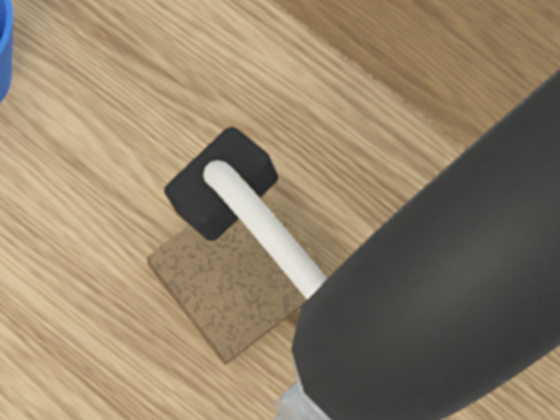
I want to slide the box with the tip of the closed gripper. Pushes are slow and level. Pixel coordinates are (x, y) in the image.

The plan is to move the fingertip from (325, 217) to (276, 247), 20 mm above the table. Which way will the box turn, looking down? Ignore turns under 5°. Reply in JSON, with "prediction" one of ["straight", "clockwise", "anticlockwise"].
{"prediction": "straight"}
